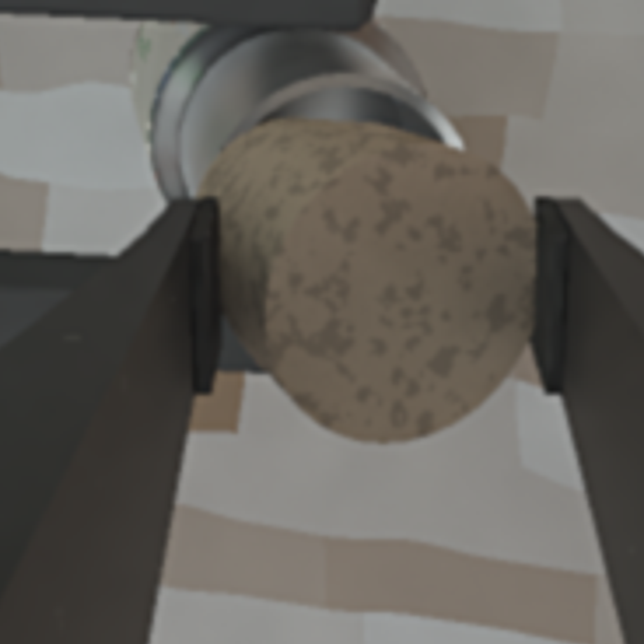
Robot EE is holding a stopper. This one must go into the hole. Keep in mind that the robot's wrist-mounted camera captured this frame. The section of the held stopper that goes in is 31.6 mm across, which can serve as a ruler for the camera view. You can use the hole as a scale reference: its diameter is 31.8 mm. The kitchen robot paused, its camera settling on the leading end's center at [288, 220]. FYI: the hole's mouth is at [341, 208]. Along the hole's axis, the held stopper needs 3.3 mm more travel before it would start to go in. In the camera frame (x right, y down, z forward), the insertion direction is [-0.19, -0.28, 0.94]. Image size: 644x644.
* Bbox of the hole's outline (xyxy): [219, 87, 461, 324]
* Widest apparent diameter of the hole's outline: 248 px
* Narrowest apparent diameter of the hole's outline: 232 px
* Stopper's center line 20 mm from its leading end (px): [357, 263]
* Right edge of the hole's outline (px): [461, 201]
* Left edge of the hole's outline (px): [218, 215]
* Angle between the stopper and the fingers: 25.2°
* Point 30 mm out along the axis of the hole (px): [393, 282]
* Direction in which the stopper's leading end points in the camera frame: [-0.43, -0.25, 0.87]
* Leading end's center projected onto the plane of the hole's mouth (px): [284, 213]
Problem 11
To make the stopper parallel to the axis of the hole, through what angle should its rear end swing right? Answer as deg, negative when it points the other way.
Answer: -14.0
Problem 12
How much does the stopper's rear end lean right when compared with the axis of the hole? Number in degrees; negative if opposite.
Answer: +14.0
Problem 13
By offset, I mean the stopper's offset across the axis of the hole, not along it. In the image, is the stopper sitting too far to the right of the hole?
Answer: No
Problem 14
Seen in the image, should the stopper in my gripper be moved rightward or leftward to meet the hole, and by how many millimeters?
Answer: Rightward, 7.4 mm
